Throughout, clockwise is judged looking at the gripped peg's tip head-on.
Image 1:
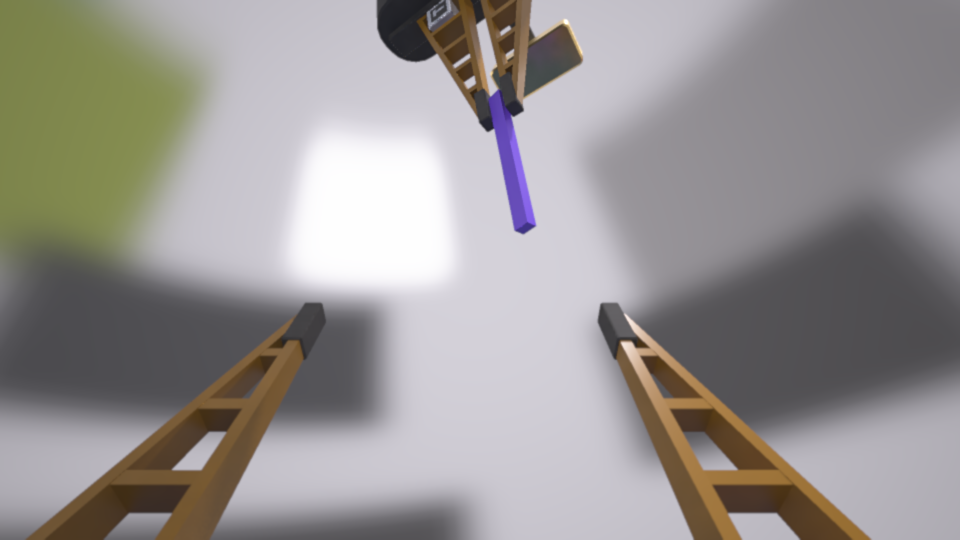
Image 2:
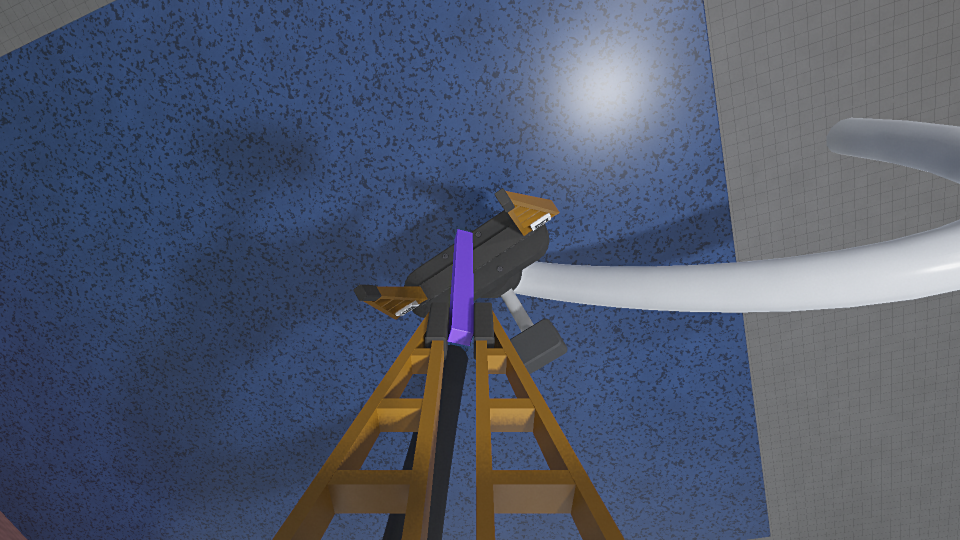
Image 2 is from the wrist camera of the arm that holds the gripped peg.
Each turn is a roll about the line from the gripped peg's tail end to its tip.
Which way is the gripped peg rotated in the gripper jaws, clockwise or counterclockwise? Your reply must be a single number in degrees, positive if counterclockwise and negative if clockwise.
+16
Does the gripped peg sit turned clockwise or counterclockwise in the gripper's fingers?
counterclockwise
